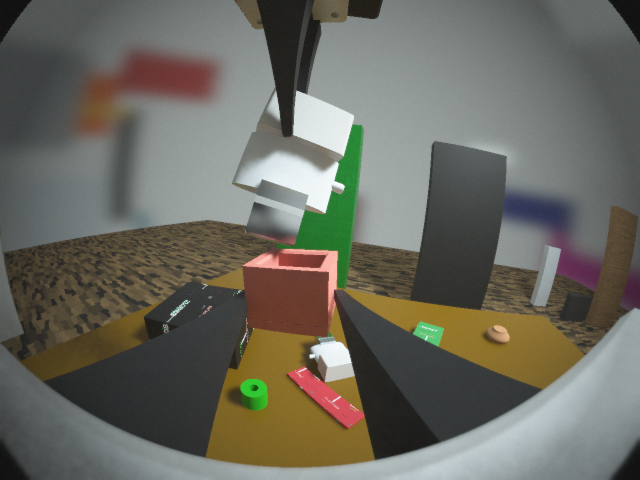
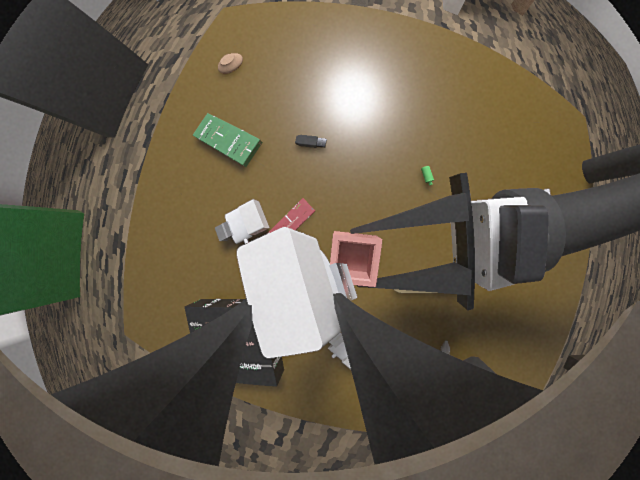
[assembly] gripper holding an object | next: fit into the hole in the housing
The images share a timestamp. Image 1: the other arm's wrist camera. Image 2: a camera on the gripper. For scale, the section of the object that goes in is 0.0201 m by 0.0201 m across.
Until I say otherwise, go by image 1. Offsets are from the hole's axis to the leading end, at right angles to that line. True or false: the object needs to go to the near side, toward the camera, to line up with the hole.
True
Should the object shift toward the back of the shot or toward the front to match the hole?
Toward the front
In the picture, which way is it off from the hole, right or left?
left
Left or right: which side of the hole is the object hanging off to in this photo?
left
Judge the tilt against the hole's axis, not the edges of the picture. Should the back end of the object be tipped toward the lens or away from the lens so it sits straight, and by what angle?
Toward the lens, 13°
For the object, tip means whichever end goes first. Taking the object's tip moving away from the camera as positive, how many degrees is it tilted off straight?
-13°
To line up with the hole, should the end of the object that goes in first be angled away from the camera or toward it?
away
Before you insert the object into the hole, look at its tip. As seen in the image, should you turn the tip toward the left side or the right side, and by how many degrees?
The right side, 17 degrees
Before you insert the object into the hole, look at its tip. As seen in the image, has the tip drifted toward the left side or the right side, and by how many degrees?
The left side, 17 degrees
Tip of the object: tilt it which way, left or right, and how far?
17° to the right
